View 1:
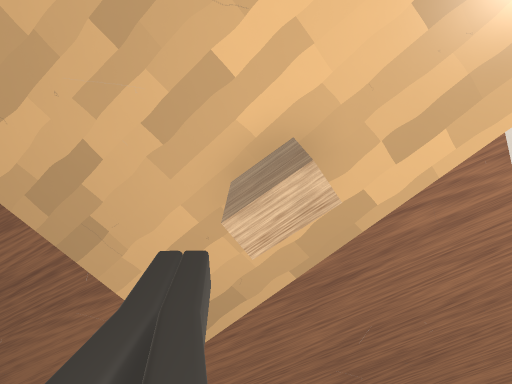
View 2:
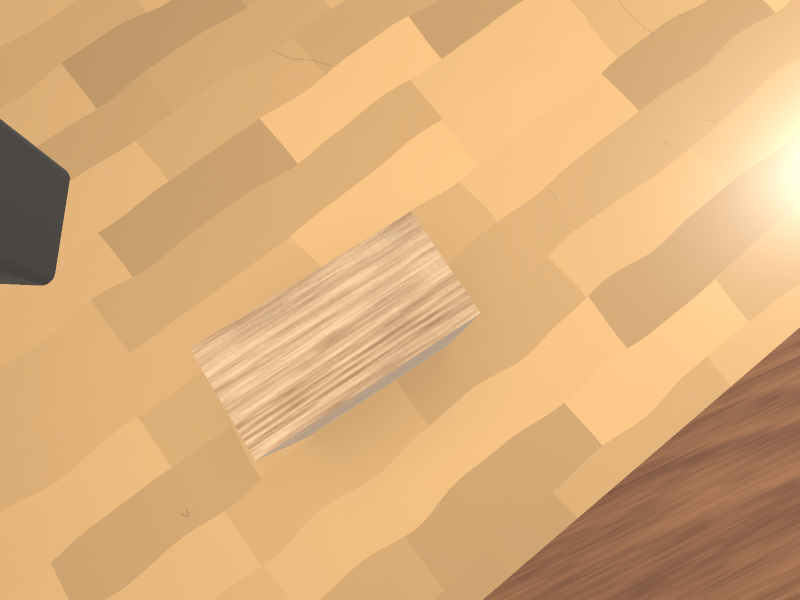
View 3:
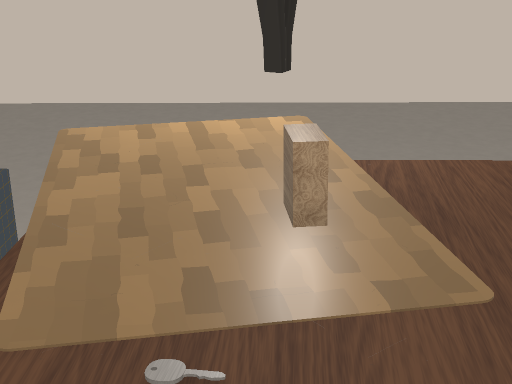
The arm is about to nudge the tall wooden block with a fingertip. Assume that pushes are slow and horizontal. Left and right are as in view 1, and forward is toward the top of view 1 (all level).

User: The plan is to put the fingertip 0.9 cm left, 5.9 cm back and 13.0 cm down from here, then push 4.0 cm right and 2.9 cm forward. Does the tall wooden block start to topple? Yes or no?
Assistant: No
